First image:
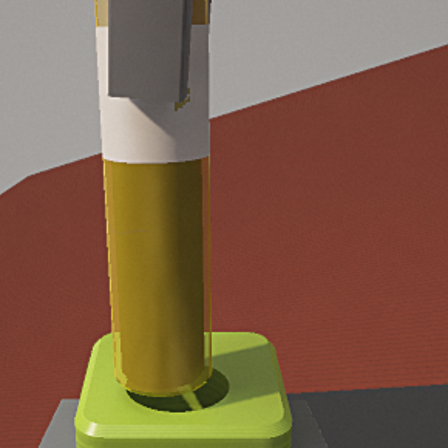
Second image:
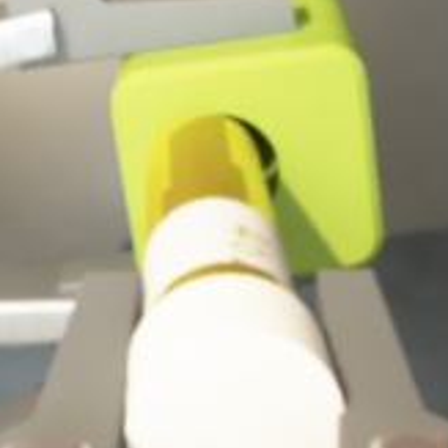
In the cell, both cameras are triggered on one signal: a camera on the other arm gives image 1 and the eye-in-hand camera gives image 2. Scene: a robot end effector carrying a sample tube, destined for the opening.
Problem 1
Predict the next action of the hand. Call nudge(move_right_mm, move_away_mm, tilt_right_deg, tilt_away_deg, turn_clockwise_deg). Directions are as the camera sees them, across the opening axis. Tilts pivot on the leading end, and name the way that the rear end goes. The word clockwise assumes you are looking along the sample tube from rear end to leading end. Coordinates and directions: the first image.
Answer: nudge(2.2, 2.0, 1, -4, 0)
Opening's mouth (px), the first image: x=177, y=385
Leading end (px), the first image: x=163, y=377
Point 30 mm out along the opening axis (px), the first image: x=177, y=207
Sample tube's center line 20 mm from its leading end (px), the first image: x=159, y=256
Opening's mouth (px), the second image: x=219, y=171
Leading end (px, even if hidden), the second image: x=201, y=165
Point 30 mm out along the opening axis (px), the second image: x=218, y=261
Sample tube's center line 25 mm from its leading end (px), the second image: x=210, y=231
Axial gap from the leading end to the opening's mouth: 2.6 mm
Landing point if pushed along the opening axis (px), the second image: x=202, y=158
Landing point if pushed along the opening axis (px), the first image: x=163, y=391

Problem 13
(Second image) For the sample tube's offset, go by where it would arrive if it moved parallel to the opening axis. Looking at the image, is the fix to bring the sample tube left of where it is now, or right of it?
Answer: The fix is to bring it right.

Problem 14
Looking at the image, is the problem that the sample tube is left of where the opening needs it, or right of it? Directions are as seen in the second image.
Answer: It's left of it.
